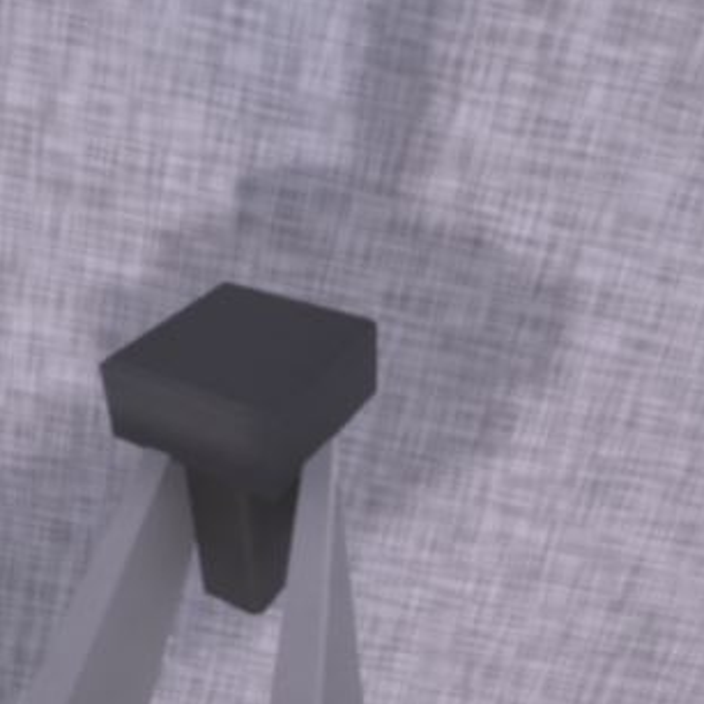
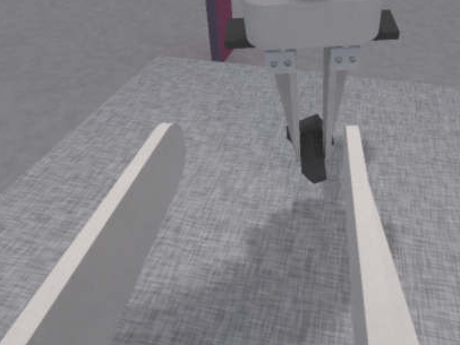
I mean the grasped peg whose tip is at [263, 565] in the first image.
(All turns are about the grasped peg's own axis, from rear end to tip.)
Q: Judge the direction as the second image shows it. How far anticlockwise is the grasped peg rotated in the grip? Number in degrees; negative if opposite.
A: 27
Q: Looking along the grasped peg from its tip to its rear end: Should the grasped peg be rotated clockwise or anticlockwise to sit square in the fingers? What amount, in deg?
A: 27 degrees clockwise
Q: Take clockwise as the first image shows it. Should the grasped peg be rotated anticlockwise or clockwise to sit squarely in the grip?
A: anticlockwise
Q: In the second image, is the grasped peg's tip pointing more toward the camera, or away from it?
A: toward
